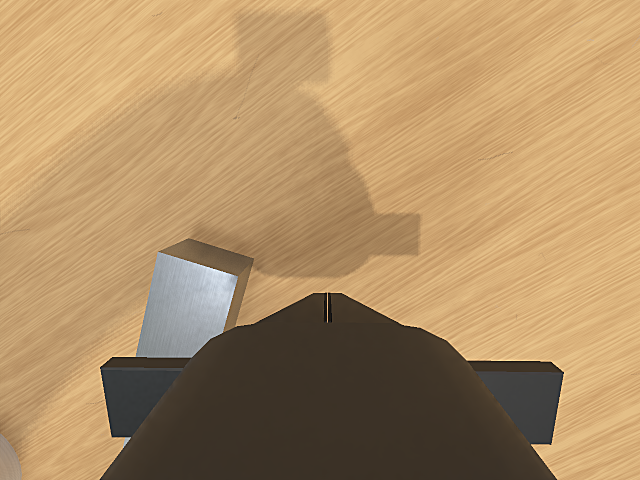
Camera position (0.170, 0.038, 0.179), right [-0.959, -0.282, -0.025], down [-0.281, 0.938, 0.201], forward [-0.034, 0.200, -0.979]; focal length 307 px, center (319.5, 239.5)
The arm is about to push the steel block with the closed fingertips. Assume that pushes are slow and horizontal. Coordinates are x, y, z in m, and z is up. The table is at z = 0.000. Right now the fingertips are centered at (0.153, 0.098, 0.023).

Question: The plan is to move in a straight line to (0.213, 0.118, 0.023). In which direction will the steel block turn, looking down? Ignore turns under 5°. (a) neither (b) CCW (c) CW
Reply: b
